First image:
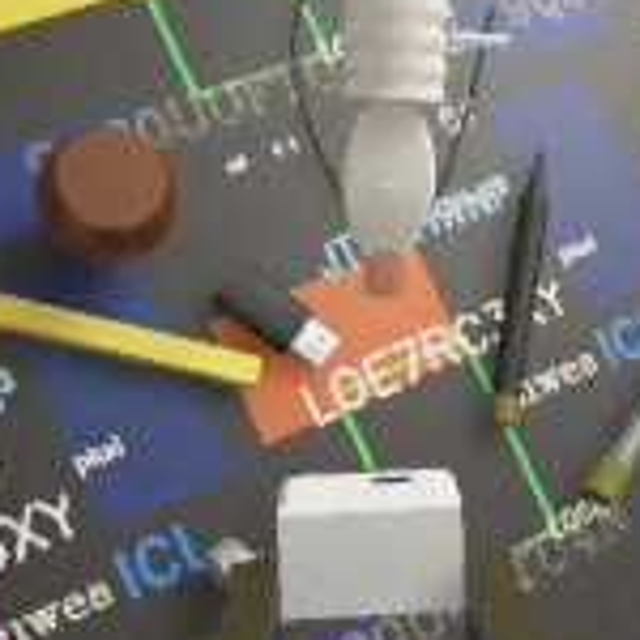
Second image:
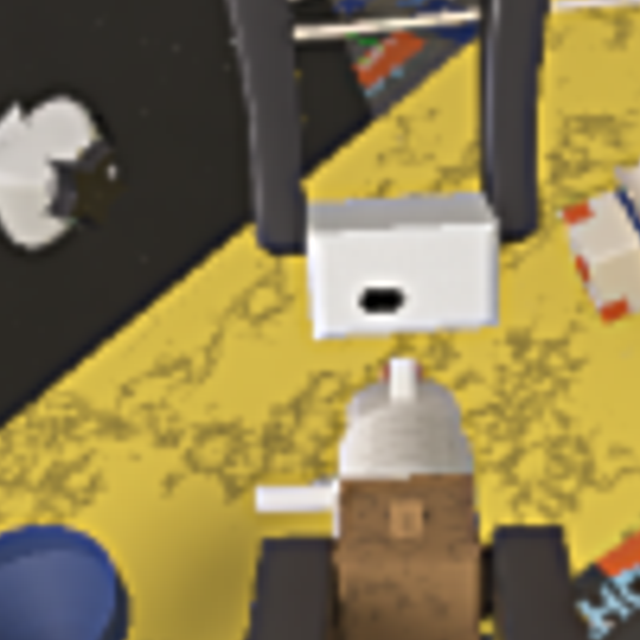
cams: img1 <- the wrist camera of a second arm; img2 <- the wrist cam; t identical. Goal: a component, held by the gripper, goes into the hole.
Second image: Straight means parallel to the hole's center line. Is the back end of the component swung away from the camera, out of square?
No
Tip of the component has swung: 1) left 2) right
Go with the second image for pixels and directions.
2
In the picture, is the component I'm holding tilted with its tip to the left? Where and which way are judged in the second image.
No
